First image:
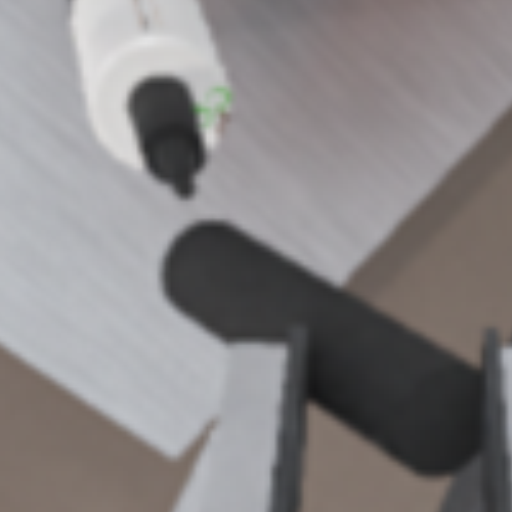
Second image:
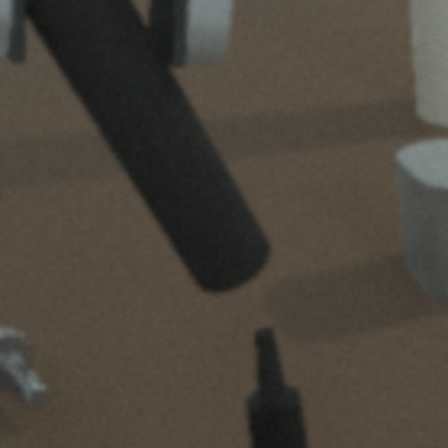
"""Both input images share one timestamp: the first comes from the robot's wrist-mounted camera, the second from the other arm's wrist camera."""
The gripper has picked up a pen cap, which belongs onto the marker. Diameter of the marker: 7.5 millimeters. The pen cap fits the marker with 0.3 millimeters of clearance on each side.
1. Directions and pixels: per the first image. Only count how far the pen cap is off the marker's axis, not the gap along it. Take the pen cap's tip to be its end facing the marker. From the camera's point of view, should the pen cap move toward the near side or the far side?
Toward the near side.
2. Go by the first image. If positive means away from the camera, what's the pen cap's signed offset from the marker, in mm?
+5 mm
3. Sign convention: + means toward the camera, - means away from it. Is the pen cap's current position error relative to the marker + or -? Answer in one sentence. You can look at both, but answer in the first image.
The error is -.
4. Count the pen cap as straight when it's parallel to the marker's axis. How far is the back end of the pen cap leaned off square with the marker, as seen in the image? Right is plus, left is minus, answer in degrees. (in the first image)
22°
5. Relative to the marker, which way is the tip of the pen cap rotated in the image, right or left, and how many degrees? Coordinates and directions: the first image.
Left, 22 degrees
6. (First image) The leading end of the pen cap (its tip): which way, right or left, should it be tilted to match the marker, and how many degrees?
Right, 22°
